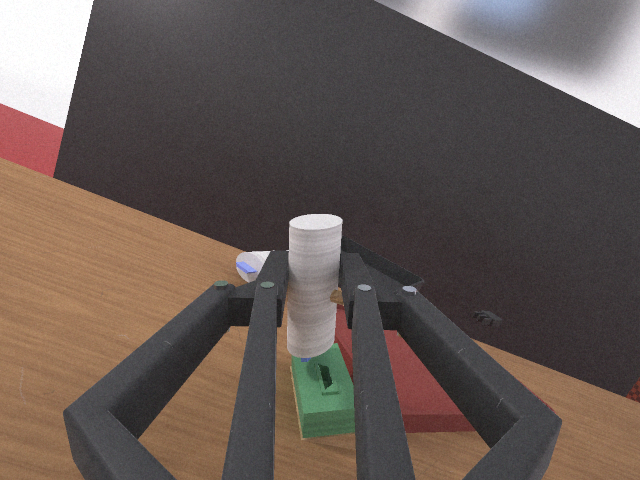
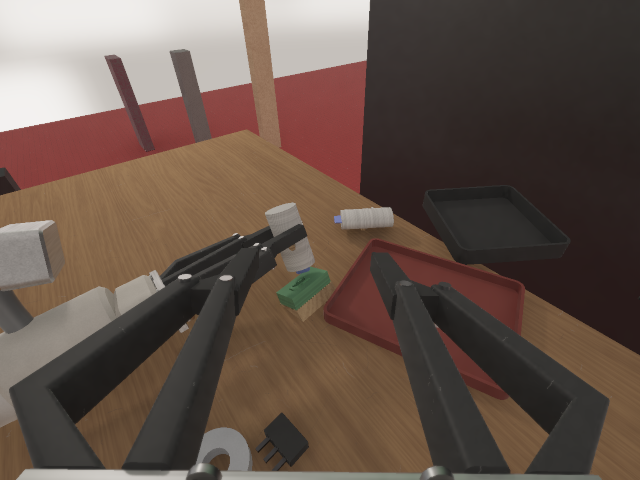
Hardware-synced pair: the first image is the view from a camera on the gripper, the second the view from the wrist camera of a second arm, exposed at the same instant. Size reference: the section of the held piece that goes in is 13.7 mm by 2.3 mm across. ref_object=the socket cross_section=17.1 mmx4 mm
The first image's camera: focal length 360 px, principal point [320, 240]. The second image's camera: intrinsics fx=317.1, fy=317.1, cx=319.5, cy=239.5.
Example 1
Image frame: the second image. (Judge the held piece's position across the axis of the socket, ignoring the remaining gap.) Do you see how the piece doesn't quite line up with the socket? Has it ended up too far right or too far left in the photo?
It's ended up too far right.
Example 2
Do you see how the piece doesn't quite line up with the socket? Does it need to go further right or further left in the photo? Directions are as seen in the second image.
It needs to go further left.
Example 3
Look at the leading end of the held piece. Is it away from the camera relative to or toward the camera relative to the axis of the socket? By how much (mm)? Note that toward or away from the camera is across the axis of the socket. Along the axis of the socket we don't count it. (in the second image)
Away, 10 mm
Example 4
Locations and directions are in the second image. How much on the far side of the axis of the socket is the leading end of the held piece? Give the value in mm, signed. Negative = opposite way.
10
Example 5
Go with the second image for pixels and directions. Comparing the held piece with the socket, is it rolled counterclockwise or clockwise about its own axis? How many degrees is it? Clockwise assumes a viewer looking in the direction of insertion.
Clockwise, 39°
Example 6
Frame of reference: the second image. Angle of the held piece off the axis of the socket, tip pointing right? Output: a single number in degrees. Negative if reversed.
0
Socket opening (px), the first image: [325, 375]
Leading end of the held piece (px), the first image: [310, 355]
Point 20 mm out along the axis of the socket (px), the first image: [328, 336]
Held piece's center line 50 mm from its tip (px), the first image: [315, 255]
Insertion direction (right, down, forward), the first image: [-0.04, 0.95, 0.31]
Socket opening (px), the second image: [299, 282]
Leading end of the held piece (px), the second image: [303, 272]
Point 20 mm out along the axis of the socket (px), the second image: [292, 263]
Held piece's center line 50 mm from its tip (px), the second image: [286, 224]
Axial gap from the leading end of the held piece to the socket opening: 3 mm
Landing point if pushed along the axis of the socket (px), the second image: [304, 274]
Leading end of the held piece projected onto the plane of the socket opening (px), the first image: [310, 360]
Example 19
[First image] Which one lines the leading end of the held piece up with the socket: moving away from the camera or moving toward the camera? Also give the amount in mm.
Toward, 10 mm
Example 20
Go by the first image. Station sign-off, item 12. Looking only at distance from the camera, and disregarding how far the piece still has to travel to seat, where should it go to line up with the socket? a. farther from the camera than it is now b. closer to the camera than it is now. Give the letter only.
b
